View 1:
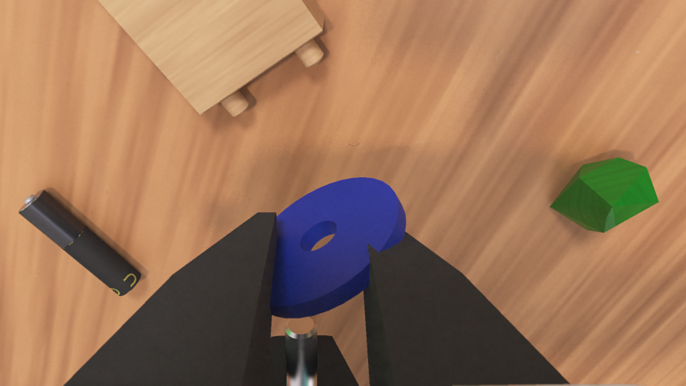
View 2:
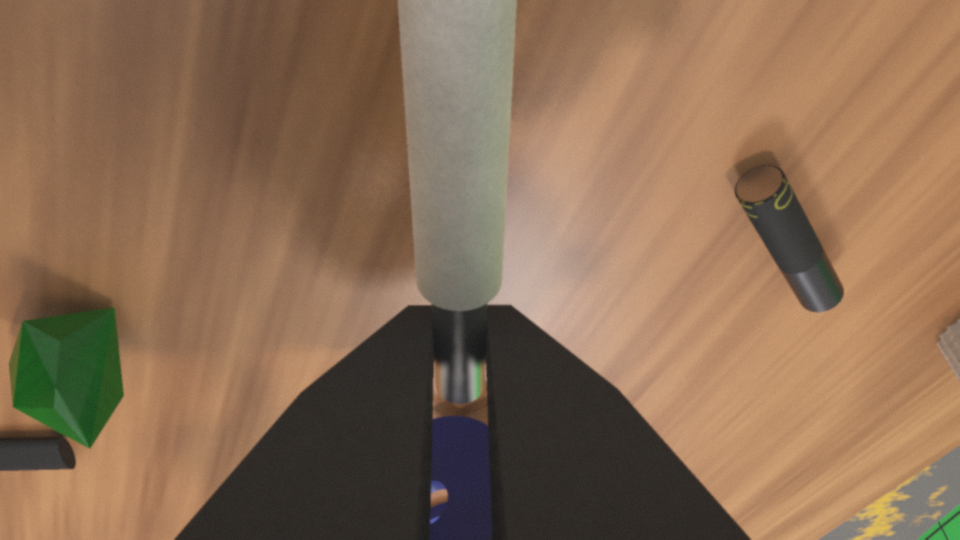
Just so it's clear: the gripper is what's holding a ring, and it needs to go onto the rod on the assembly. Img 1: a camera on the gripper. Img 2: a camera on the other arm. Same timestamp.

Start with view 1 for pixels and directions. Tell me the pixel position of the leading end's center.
[327, 248]
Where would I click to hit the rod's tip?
[300, 324]
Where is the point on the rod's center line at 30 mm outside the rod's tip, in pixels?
[298, 241]
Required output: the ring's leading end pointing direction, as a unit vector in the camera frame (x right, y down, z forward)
[0.47, 0.74, 0.49]
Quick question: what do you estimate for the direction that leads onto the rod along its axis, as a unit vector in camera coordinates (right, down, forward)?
[-0.02, 0.84, 0.54]
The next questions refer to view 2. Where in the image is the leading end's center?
[427, 502]
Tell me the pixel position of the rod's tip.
[460, 386]
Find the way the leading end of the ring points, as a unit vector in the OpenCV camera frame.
[-0.48, -0.61, -0.63]
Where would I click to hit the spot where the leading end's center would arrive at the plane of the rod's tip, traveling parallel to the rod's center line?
[420, 416]
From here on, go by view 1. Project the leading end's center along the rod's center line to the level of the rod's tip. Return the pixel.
[326, 342]
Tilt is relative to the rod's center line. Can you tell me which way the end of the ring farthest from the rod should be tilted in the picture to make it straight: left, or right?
Right
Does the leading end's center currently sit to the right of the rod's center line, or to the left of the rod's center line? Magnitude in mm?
Right, 7.1 mm
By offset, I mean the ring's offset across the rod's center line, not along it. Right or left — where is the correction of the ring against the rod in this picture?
Left
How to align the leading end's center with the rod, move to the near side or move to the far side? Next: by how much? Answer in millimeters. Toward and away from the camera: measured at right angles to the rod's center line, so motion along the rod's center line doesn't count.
Far side, 6.7 mm
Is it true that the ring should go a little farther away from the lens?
Yes
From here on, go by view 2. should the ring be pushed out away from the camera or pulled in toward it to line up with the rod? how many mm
pushed out away from the camera, 6.3 mm
